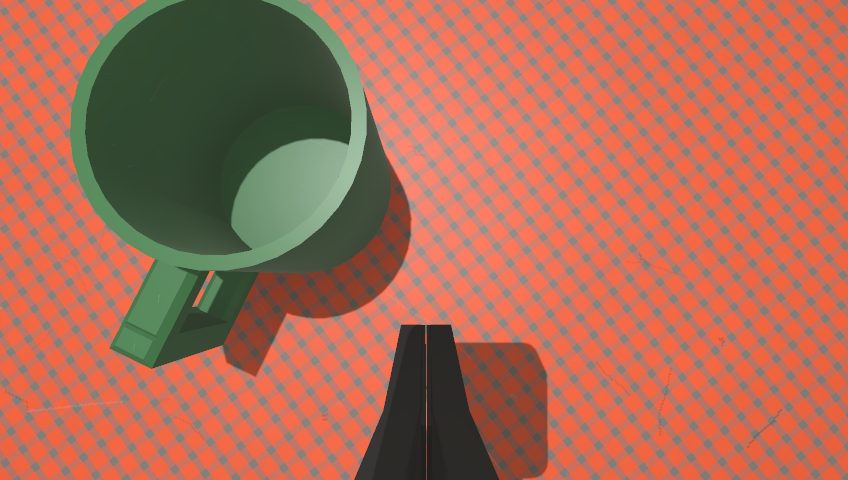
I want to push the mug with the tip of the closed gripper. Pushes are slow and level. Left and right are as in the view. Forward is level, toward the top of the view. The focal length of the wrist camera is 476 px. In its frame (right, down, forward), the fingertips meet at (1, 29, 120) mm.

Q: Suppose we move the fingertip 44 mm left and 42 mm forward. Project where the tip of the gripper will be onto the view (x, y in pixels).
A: (256, 190)

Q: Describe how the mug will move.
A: It slides along with almost no turn.
